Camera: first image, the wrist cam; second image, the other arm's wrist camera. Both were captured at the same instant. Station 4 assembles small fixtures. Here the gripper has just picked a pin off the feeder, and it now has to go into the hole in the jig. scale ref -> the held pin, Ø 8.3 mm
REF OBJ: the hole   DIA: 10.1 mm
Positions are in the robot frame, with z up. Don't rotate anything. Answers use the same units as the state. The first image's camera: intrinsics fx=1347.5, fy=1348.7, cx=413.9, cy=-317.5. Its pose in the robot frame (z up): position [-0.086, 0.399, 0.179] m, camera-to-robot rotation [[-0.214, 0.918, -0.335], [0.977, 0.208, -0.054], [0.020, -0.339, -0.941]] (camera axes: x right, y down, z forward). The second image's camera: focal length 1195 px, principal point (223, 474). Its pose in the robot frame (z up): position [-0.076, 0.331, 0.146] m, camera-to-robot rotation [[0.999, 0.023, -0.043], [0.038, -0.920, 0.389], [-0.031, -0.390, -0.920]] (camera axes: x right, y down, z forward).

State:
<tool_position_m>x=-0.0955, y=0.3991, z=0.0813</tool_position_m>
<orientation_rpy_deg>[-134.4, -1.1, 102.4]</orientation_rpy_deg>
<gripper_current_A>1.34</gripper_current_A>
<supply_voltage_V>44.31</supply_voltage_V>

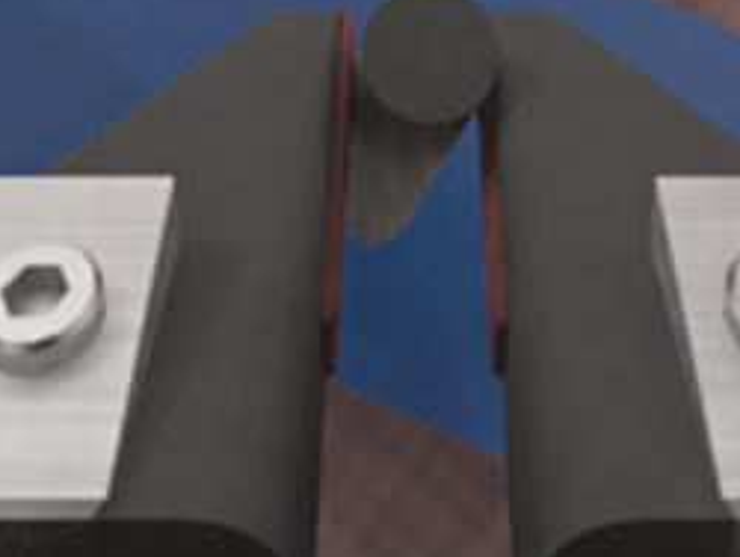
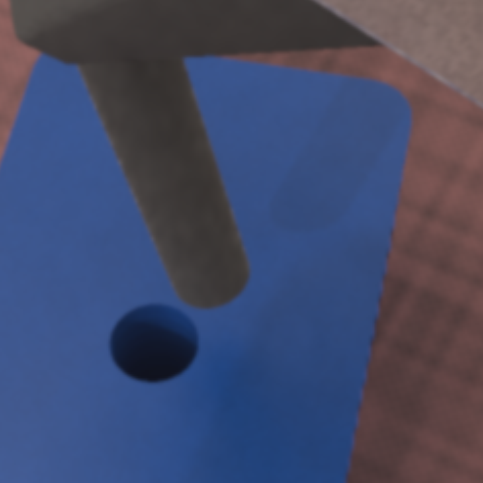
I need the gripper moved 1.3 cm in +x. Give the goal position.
x=-0.0825, y=0.3991, z=0.0813

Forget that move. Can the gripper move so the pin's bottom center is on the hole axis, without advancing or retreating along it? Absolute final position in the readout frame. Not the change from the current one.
x=-0.1023, y=0.3972, z=0.0813
